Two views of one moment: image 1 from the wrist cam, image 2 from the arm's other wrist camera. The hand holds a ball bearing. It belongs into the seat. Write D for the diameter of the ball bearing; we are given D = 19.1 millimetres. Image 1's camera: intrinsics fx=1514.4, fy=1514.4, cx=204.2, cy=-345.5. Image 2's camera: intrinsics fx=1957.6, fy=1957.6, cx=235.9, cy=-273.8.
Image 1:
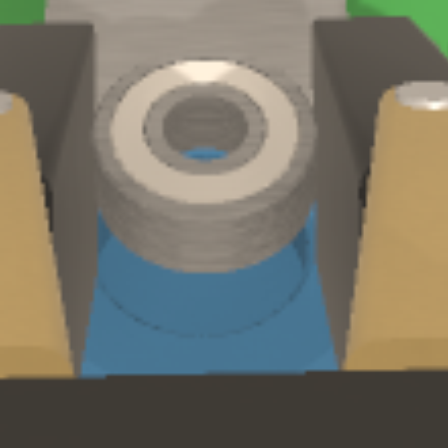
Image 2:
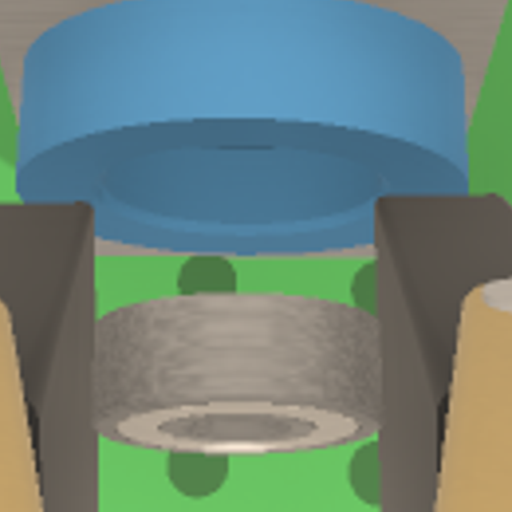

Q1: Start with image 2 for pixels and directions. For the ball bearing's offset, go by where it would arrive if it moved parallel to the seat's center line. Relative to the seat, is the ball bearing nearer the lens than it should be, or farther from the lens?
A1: Nearer
